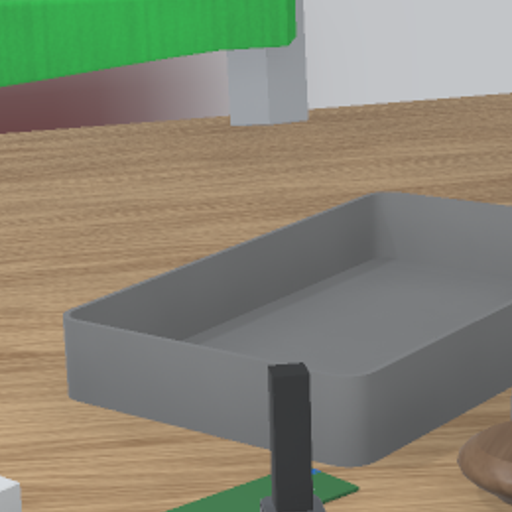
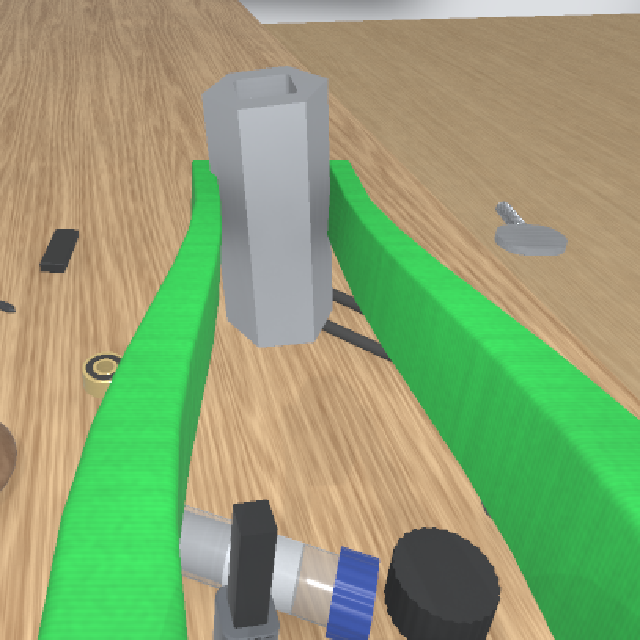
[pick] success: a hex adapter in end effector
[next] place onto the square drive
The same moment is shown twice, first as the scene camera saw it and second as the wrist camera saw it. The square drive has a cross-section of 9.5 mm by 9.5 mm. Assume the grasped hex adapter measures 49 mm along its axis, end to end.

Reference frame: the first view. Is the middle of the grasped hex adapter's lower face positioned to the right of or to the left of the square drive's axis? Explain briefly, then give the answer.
Lower end at x=269, y=121, square drive at x=288, y=369
Gap along the axis ≈ 64.9 mm
Pushed straight on, it lands at x=277, y=371
Its miss has a component of 11.5 px to the left
Scale that way ≈ 3.97 px/mm
Offset = 11.5 / 3.97 = 2.9 mm
Final answer: Left
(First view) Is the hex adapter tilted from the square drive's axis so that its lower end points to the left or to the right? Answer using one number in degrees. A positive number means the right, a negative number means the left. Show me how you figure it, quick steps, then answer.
Lower end at x=269, y=121
10 mm back along its center line: x=267, y=80
If it were straight, that would be at x=267, y=81
The difference has a component of 0.7 px to the left
At about 4.18 px/mm, that's 0.7 / 4.18 = 0.2 mm
Its upper end leans asin(0.2 / 10) = 1° that way, so its lower end points to the right
Final answer: 1
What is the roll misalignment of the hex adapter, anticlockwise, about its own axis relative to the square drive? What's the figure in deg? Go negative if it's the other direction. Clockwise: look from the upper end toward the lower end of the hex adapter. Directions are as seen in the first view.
-8
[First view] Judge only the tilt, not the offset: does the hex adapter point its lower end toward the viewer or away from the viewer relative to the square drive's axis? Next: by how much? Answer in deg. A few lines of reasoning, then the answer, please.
If it were straight, the hex adapter would be seen about 78° from end-on
It's seen about 86° from end-on
Its upper end leans 86 - 78 = 8° away from the viewer, so its lower end points toward the viewer
Final answer: Toward, 8 deg
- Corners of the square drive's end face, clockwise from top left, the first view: x=267, y=365, x=303, y=362, x=310, y=374, x=272, y=377
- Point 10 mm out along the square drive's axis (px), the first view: x=287, y=332
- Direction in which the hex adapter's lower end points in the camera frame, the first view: [0.08, 0.98, 0.20]
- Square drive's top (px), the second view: x=254, y=517
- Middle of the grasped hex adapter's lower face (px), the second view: x=279, y=316
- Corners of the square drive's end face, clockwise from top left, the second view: x=232, y=503, x=268, y=499, x=278, y=531, x=240, y=536
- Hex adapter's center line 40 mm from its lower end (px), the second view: x=267, y=136
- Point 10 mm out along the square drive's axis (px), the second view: x=257, y=489
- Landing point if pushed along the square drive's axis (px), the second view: x=260, y=527
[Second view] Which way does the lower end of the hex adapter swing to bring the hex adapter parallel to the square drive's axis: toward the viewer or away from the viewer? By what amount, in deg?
Toward, 2 deg
